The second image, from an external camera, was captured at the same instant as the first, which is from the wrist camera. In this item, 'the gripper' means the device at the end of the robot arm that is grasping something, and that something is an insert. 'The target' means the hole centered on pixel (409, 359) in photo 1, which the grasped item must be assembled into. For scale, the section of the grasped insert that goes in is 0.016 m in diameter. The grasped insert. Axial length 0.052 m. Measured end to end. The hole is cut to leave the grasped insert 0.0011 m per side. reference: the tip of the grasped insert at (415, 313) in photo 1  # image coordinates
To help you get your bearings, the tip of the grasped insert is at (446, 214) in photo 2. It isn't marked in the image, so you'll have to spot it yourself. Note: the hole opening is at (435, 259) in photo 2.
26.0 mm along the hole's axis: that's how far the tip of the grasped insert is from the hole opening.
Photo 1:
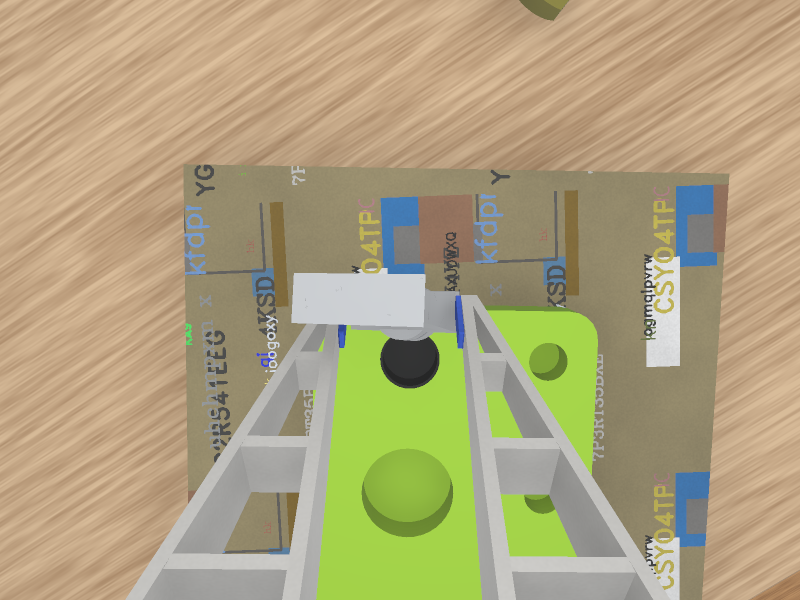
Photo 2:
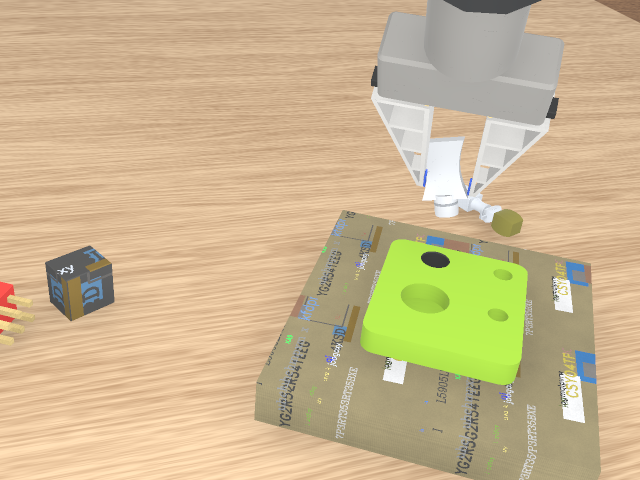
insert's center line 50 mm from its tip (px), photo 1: (359, 299)
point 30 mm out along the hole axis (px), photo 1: (411, 378)
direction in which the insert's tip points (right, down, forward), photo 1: [0.27, 0.08, 0.96]
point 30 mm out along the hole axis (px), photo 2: (443, 222)
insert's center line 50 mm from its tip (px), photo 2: (441, 142)
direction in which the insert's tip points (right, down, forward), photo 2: [0.13, 0.93, 0.33]
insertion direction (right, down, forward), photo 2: [-0.09, 0.83, 0.54]
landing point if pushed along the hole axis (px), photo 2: (440, 245)
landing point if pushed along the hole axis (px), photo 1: (413, 304)

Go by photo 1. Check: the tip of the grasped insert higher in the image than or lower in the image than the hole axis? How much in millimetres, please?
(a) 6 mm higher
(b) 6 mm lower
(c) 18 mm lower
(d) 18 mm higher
d

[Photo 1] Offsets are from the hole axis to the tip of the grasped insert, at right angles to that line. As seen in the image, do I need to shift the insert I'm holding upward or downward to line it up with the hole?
downward

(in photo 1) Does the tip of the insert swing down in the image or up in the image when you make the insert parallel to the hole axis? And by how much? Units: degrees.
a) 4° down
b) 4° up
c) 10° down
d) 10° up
d

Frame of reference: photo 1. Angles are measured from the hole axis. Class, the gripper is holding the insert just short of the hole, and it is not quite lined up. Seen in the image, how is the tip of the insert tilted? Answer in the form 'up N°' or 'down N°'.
down 10°

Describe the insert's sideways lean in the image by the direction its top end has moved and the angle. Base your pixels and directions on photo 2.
Left, 15°

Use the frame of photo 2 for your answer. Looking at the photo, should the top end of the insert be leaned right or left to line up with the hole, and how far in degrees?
Right, 15°
